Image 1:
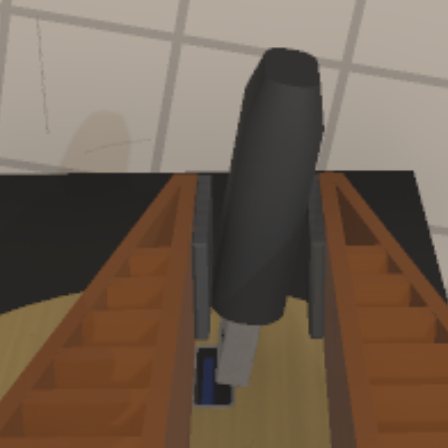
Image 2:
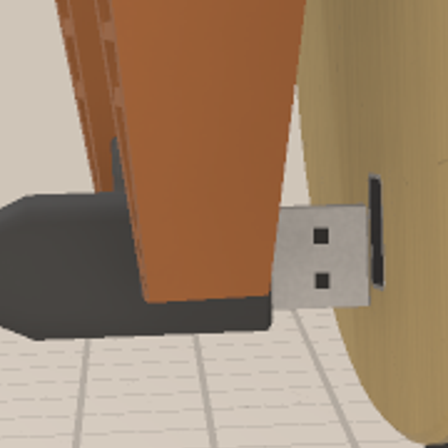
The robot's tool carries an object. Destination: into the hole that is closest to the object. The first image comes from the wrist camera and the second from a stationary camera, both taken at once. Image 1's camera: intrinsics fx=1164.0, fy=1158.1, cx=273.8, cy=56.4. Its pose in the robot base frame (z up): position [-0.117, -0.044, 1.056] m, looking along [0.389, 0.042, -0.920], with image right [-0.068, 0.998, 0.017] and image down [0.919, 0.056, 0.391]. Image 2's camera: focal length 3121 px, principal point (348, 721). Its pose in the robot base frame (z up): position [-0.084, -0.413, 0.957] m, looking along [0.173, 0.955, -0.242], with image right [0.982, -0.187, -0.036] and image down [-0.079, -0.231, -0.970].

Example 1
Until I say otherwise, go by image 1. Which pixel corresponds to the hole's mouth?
(213, 375)

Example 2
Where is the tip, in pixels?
(232, 359)

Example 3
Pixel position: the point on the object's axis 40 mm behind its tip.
(282, 111)

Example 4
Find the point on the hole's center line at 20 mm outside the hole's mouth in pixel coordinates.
(210, 254)

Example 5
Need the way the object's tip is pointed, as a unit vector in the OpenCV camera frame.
[-0.18, 0.91, 0.39]

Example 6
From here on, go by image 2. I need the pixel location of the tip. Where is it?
(367, 254)

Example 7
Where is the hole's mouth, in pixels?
(376, 231)

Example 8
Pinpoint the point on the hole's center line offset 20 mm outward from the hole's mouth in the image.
(213, 241)

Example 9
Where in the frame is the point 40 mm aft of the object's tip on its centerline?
(34, 267)

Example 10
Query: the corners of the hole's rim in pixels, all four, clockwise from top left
(369, 176), (380, 179), (384, 287), (372, 283)

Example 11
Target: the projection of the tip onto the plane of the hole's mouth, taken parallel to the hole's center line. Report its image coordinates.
(371, 254)

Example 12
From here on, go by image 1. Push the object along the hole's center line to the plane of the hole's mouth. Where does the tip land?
(232, 362)

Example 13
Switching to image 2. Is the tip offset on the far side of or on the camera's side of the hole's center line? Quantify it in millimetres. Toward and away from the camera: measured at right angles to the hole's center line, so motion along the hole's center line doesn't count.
Far side, 2.8 mm

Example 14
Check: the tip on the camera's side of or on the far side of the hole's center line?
Far side

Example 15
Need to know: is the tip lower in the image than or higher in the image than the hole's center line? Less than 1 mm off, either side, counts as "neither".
Lower

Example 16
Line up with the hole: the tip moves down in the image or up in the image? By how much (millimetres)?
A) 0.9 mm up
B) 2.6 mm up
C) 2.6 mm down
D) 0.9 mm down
B

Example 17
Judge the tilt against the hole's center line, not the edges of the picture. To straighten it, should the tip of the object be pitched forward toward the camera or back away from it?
The tip should be pitched back away from the camera.

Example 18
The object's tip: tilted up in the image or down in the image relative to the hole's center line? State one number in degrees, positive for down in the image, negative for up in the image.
1

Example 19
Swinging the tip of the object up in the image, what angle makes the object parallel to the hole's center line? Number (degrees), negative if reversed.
1

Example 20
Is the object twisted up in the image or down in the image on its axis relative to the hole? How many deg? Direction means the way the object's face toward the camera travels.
0°

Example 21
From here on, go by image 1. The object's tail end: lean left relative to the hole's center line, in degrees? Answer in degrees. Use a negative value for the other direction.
-10
